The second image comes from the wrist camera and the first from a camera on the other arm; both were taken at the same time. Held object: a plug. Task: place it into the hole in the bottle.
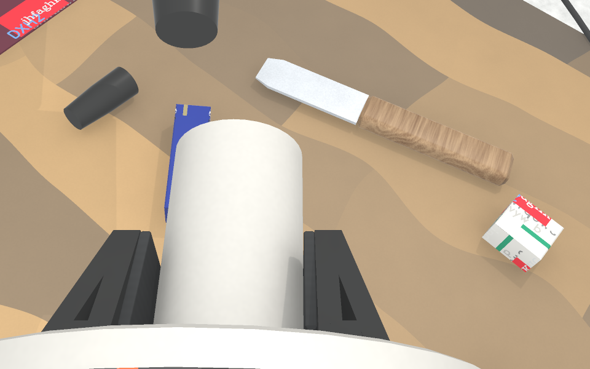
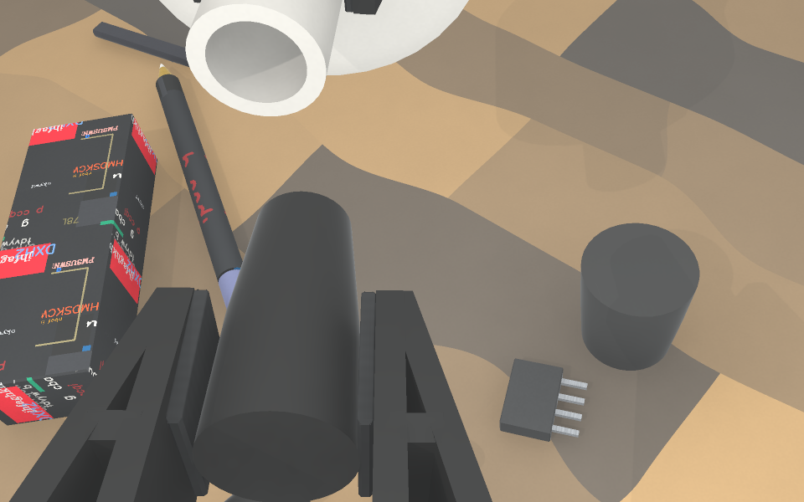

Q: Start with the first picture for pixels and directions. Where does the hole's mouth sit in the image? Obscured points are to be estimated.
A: (239, 157)
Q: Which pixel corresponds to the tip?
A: (186, 30)
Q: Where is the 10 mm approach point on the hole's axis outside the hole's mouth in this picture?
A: (242, 108)
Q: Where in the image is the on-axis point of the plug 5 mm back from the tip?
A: (186, 9)
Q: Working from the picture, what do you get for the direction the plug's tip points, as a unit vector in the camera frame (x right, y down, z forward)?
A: [0.09, 0.93, -0.34]
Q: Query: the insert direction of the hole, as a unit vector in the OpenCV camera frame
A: [0.00, 0.86, -0.51]
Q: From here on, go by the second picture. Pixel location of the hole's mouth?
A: (256, 64)
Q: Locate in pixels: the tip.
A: (304, 228)
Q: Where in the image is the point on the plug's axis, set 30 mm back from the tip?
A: (279, 436)
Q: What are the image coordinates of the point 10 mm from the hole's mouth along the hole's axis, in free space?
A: (242, 111)
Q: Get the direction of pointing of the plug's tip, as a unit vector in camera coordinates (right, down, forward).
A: [-0.02, -0.68, 0.74]
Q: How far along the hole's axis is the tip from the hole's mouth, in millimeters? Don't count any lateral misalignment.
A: 29.2 mm
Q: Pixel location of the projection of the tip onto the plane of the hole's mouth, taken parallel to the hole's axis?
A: (335, 72)
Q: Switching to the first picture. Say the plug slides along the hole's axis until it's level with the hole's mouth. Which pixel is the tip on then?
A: (169, 159)
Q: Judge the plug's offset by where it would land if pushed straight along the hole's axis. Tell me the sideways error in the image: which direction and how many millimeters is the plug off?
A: Left, 11.2 mm
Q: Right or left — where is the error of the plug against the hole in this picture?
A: Left
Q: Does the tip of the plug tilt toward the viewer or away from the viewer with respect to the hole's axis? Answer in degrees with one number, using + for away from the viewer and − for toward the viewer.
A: +9
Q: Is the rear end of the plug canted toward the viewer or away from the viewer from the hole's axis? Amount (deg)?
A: toward, 9°
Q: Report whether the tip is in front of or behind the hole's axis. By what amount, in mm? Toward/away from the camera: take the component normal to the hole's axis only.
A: behind, 2.8 mm
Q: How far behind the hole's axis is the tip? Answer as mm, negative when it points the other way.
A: +2.8
